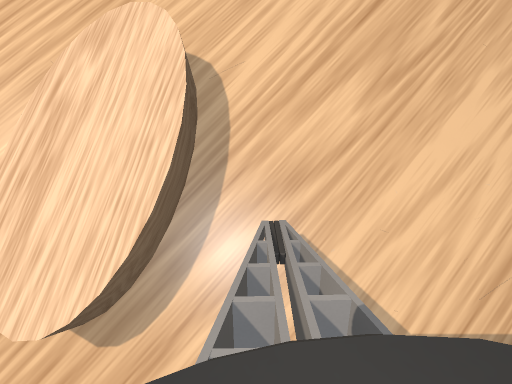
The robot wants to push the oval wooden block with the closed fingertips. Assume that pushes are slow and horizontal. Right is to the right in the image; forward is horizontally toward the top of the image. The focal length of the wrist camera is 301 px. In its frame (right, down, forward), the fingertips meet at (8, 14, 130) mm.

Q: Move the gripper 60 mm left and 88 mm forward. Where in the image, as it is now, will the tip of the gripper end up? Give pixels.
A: (151, 49)

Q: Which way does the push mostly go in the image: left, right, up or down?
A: up

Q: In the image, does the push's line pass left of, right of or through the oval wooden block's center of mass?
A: Right of it

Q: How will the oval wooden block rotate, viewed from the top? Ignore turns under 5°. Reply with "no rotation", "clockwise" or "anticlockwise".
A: anticlockwise

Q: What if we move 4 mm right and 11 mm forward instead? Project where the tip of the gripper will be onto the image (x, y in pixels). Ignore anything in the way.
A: (281, 199)

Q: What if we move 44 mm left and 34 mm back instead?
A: (165, 309)
